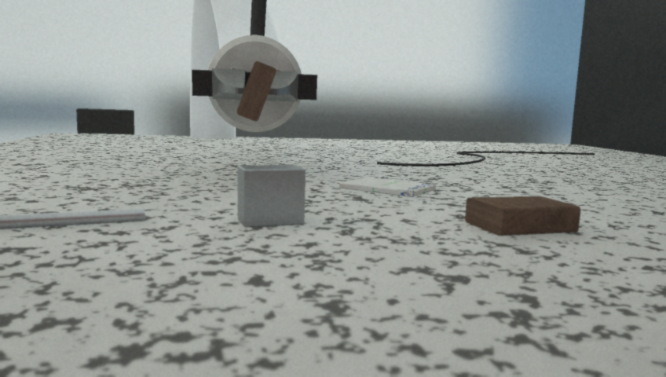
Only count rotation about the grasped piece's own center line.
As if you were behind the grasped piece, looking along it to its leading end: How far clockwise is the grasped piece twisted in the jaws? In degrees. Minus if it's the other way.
-19.4

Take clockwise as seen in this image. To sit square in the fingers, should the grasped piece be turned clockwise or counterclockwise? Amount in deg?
19.4 deg counterclockwise

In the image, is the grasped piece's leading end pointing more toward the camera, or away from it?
toward
